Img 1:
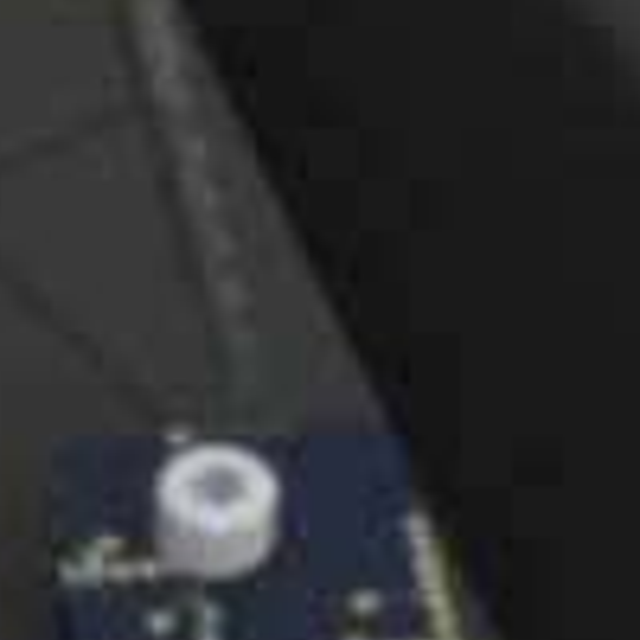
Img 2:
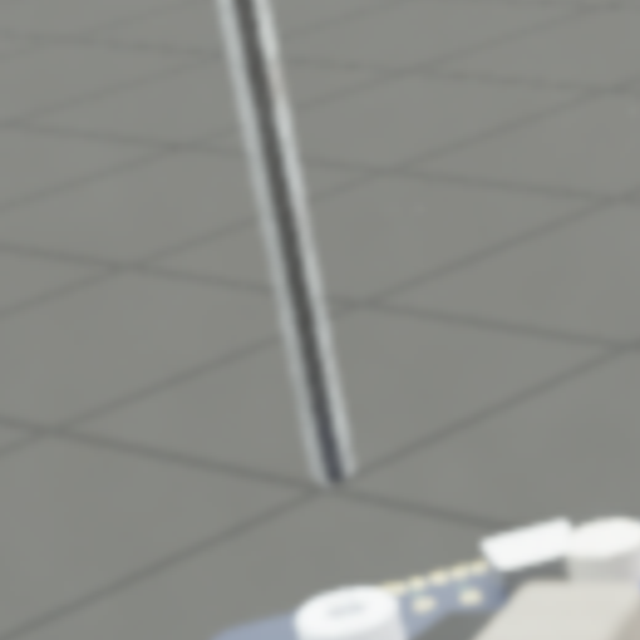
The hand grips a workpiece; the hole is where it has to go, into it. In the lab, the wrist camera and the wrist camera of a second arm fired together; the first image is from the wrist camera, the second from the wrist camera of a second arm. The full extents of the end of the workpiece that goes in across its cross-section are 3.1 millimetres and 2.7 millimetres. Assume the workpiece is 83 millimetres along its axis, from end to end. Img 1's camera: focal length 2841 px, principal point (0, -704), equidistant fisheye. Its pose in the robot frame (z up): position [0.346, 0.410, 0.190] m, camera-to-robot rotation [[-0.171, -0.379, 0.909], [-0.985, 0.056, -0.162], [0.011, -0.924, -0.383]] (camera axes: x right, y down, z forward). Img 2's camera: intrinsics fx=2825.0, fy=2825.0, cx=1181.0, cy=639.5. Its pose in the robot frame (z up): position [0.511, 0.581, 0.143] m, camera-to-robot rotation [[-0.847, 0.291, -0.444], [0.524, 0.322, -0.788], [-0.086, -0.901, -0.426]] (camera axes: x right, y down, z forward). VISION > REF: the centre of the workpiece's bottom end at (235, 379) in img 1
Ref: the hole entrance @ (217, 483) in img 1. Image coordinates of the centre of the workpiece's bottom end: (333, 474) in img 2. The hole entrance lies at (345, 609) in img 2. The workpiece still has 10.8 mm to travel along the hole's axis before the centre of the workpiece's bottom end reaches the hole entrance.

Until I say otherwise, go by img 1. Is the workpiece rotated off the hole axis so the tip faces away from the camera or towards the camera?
away
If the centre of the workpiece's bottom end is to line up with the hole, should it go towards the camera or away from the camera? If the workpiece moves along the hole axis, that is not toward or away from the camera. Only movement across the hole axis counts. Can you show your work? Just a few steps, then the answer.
Img 1: tip at (235, 379), hole at (217, 483)
Img 2: tip at (333, 474), hole at (345, 609)
Let g be the gap along the axis, d the offset away from img 1's camera, and s the offset to the right in img 1
s ≈ 0.6 mm
In img 1 it looks 6.5 mm out along the axis: 0.69 g + 0.72 d = 6.5
In img 2 it looks 1.4 mm across the axis (right is positive): -1.0 d + 0.09 s = 1.4
Solving: g = 10.8 mm, d = -1.3 mm
=> away
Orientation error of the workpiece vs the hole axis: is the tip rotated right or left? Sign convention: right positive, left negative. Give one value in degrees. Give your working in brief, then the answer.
Tip at (235, 379)
20 mm back along its center line: (172, 141)
If it were straight, that would be at (256, 128)
The difference has a component of 82.8 px left
At about 17.77 px/mm, that's 82.8 / 17.77 = 4.7 mm
Its rear end leans asin(4.7 / 20) = 14° that way, so its tip points right
=> 14
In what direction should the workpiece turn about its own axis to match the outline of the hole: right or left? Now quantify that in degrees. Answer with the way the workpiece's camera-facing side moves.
Can't tell exactly from this view: probably between 4° left and 26° right. A closer look or another angle would help.
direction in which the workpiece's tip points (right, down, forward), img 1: [0.23, 0.89, 0.39]
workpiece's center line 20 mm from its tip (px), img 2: (289, 243)
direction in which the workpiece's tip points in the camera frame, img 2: [-0.02, 0.79, 0.61]
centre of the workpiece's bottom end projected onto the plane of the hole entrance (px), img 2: (363, 603)
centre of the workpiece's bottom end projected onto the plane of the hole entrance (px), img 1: (225, 499)
